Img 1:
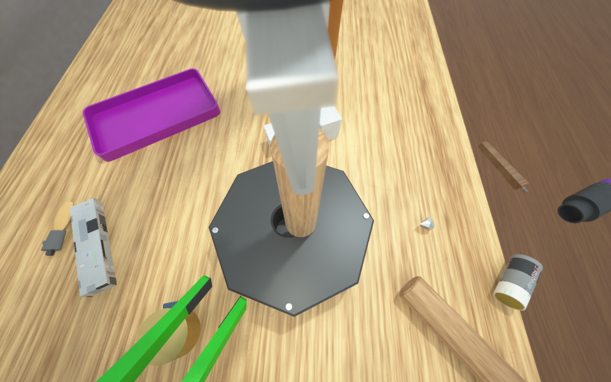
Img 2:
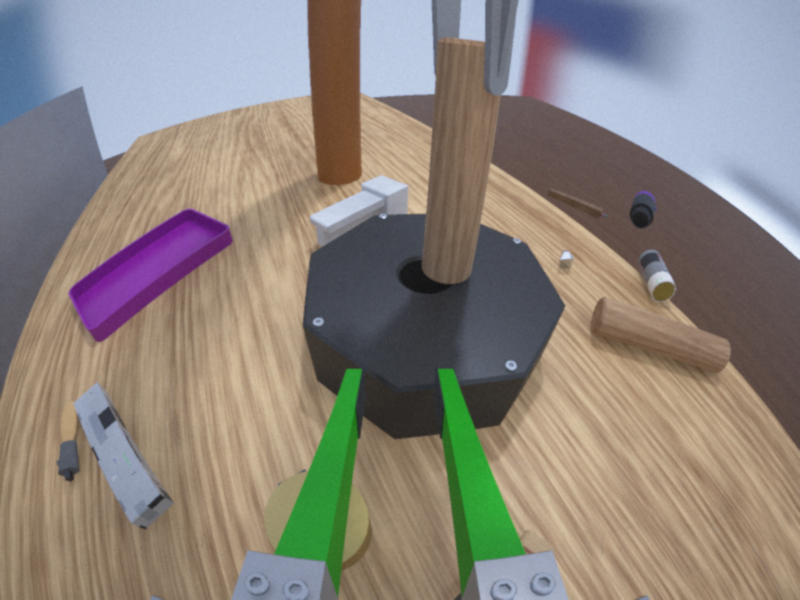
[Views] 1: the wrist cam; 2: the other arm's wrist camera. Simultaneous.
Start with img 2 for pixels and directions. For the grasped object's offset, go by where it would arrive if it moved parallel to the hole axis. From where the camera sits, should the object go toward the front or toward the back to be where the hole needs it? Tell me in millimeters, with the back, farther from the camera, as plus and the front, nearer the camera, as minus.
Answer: -4 mm

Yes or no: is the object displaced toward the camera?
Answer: No

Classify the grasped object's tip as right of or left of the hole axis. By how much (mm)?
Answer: right, 12 mm

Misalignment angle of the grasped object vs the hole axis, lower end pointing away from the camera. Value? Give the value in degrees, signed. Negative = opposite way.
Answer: 0
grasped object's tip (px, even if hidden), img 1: [300, 222]
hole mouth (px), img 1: [288, 219]
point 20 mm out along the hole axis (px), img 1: [287, 212]
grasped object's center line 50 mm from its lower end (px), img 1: [300, 202]
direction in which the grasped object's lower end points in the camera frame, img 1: [-0.01, 0.43, 0.90]
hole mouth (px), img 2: [426, 273]
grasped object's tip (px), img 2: [446, 269]
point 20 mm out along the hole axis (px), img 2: [428, 245]
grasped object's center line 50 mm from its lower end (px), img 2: [456, 193]
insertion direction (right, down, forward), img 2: [-0.02, 0.72, 0.69]
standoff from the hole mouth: 1 mm
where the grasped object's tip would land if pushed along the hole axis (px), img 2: [446, 271]
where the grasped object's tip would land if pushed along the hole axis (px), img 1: [300, 223]
